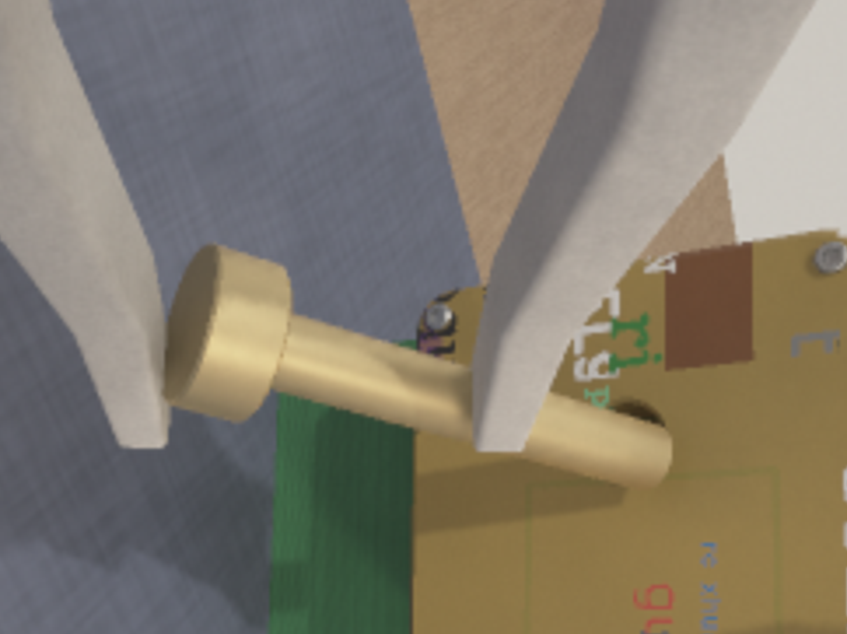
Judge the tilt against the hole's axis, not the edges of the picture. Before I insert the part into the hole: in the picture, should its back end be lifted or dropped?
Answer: Dropped
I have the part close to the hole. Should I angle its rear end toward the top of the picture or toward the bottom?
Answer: Bottom
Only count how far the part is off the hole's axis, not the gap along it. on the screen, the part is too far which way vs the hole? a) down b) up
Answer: a
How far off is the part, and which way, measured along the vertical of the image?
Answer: 4 mm toward the bottom
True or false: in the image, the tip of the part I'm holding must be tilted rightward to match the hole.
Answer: False
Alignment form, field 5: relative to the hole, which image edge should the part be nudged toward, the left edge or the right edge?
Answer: Left edge
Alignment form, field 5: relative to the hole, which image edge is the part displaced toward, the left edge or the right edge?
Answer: Right edge
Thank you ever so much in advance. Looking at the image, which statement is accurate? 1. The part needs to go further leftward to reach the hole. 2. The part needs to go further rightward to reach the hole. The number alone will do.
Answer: 1
